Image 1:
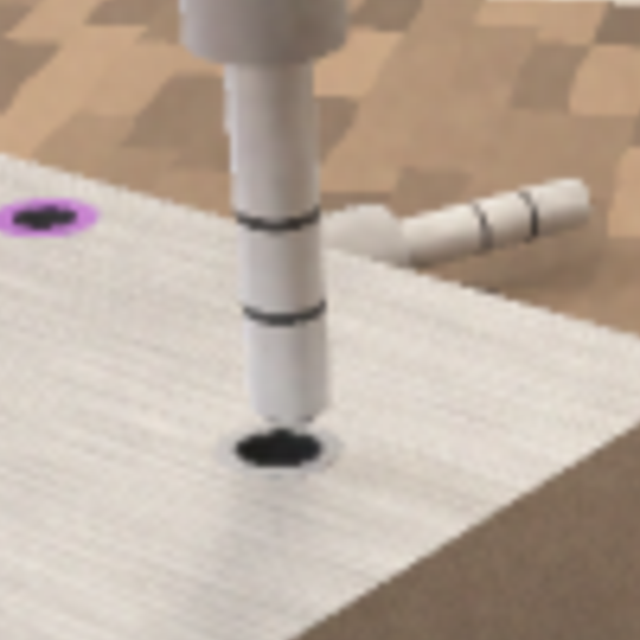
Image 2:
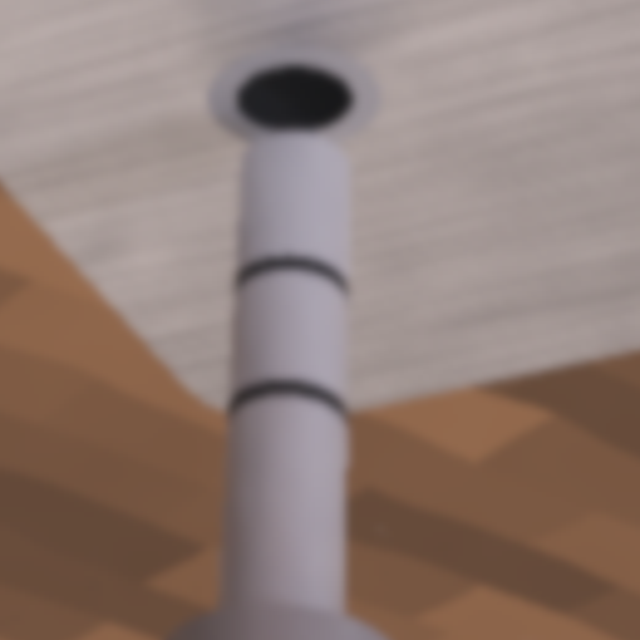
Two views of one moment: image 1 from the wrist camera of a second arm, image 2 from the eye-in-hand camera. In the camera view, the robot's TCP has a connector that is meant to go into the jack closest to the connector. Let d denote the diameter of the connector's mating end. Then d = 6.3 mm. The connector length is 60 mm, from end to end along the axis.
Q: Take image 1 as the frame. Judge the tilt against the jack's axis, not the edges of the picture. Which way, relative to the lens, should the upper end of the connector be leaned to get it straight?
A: Away from the lens

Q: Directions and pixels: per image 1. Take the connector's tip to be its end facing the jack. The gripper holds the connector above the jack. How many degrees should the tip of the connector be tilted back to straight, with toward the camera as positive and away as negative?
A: +3°

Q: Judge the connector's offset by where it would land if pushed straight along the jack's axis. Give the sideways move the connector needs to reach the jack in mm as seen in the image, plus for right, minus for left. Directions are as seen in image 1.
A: -1.1 mm
